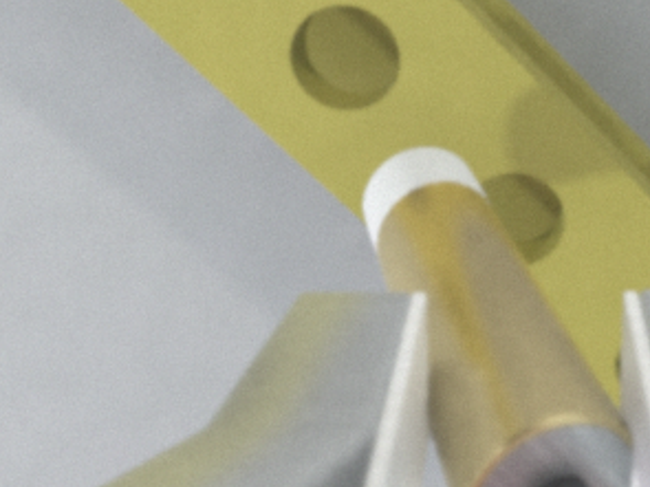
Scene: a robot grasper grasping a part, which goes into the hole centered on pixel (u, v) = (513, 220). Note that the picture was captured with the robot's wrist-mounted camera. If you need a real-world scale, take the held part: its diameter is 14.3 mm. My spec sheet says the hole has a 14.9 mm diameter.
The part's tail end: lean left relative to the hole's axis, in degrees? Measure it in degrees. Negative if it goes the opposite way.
-20
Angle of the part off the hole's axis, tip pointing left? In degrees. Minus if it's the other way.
+20
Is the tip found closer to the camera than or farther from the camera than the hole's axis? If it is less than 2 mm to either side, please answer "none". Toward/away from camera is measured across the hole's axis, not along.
Closer
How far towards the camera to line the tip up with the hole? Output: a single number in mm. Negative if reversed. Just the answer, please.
-6.2
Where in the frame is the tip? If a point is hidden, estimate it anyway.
(420, 198)
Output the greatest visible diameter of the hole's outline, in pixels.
104 px
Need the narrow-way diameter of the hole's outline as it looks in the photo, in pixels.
94 px
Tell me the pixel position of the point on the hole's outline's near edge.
(523, 173)
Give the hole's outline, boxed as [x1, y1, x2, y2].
[462, 173, 565, 266]
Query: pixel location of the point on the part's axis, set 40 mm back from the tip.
(515, 408)
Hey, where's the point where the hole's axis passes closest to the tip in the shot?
(510, 258)
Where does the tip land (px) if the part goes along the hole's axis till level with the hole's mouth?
(431, 164)
